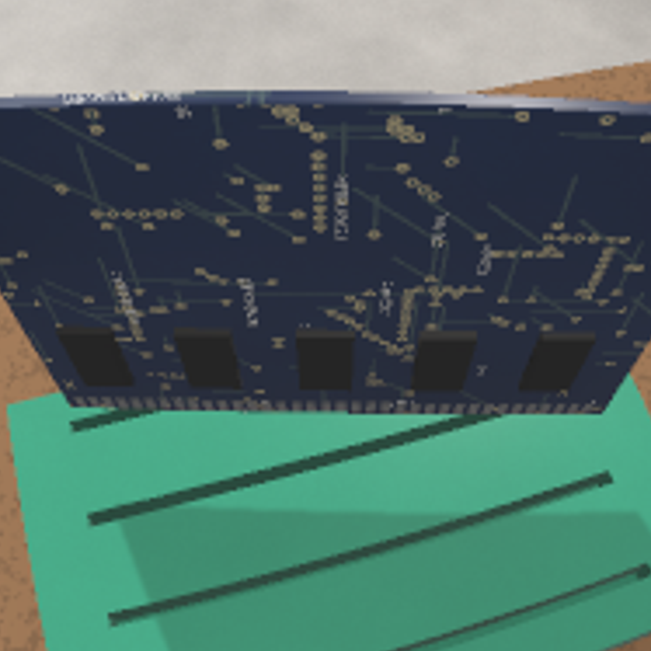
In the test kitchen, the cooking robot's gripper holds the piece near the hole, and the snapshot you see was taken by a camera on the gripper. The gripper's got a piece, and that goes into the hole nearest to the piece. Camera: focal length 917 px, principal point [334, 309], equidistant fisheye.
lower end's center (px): [336, 408]
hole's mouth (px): [339, 455]
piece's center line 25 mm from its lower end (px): [337, 321]
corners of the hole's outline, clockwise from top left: [94, 512], [563, 384], [568, 396], [97, 525]
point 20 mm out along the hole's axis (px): [341, 397]
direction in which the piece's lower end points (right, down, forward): [0.00, 0.49, 0.87]
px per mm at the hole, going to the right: 6.9
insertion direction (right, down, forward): [-0.01, 0.51, 0.86]
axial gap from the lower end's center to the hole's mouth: 9.5 mm
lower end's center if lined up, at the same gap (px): [340, 430]

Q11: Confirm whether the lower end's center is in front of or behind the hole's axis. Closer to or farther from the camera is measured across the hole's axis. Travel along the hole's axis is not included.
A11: behind

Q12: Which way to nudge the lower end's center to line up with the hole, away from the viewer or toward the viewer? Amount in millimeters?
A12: 3.2 mm toward

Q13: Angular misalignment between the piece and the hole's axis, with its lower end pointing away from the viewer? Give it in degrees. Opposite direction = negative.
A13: 1

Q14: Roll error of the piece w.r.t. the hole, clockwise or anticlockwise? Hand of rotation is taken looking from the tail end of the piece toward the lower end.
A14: clockwise

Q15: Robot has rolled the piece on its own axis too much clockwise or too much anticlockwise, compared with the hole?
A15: clockwise
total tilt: 2°
